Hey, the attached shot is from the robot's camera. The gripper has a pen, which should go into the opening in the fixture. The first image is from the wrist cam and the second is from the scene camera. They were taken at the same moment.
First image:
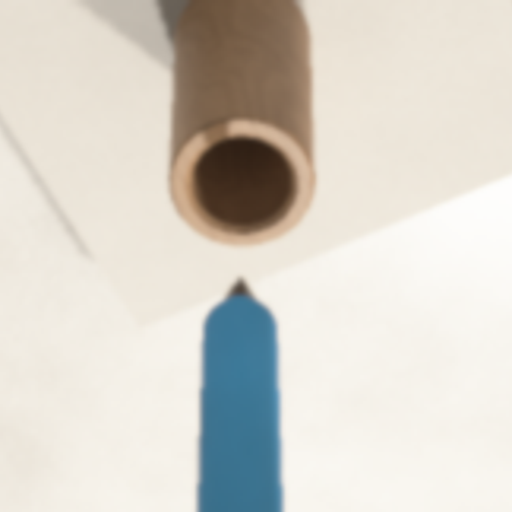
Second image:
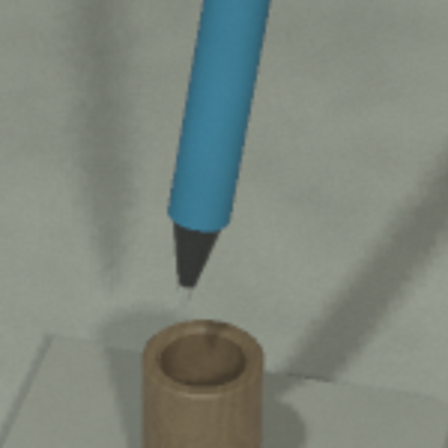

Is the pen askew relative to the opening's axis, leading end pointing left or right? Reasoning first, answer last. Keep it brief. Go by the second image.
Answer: Leading end at [183, 305]
30 mm back along its center line: [218, 101]
If it were straight, that would be at [183, 119]
The difference has a component of 35.1 px right
At about 7.85 px/mm, that's 35.1 / 7.85 = 4.5 mm
Its tail end leans asin(4.5 / 30) = 9° that way, so its leading end points left
Final answer: left
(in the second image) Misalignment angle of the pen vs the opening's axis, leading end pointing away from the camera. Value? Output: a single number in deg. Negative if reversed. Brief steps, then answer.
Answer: If it were straight, the pen would be seen about 52° from end-on
It's seen about 62° from end-on
Its tail end leans 62 - 52 = 10° farther from the camera, so its leading end points closer to the camera
Final answer: -10
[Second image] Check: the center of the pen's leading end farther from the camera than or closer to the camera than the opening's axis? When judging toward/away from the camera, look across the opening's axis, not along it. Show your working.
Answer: The second image: leading end at [183, 305], opening at [203, 356]
The first image: leading end at [240, 279], opening at [241, 185]
Let g be the gap along the axis, d the offset away from the second image's camera, and s the offset to the right in the second image
s ≈ -2.8 mm
In the second image it looks 6.9 mm out along the axis: 0.77 g + 0.64 d = 6.9
In the first image it looks 10.0 mm out along the axis: 0.57 g - 0.63 d - 0.53 s = 10.0
Solving: g = 11.5 mm, d = -3.1 mm
Final answer: closer
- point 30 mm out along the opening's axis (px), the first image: [240, 356]
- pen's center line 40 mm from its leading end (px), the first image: [240, 453]
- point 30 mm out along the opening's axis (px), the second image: [205, 179]
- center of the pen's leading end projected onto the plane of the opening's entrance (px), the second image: [182, 370]
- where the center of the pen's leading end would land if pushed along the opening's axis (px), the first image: [240, 217]
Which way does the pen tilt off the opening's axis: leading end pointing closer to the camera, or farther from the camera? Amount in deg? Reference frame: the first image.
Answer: farther, 13°
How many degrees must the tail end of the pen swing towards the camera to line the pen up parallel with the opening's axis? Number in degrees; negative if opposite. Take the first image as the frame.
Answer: -13
